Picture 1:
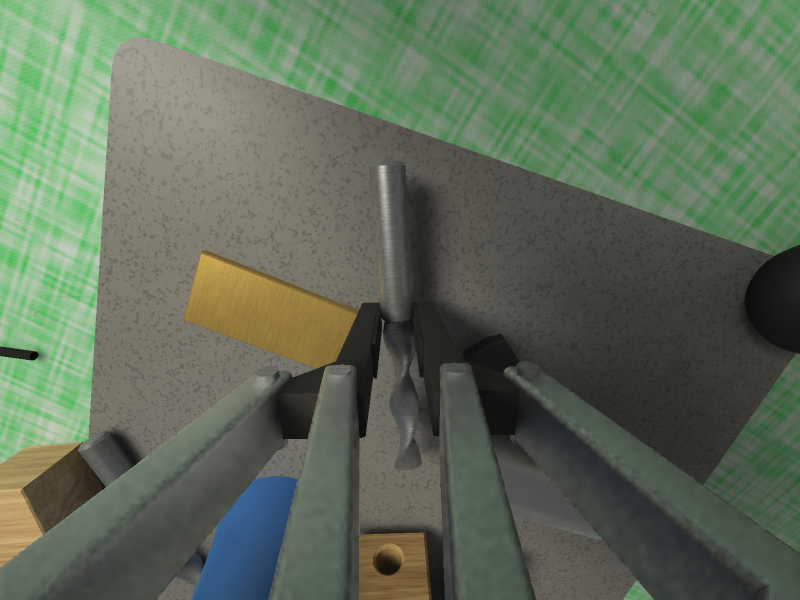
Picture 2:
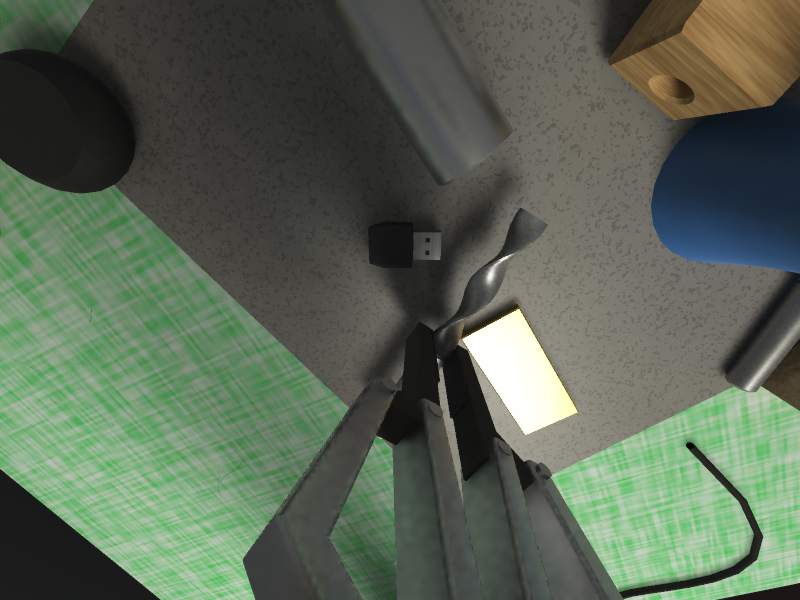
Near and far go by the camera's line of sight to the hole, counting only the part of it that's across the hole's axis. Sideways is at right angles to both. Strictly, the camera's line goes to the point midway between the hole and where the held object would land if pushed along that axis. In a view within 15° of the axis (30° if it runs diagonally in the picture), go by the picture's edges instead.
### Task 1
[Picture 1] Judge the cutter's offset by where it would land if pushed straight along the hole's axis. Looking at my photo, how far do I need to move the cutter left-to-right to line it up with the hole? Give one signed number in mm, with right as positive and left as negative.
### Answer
-10.3 mm

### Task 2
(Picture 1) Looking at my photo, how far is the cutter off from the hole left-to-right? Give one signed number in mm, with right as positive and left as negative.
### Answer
+10.3 mm

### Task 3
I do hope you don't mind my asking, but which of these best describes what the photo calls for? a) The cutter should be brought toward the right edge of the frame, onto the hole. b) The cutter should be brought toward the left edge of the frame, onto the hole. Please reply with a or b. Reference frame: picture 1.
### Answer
b

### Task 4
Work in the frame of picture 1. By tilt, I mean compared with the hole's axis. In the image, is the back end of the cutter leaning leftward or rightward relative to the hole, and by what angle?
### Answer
Leftward, 2°

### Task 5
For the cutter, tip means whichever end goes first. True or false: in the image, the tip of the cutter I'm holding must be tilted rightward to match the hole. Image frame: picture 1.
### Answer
False
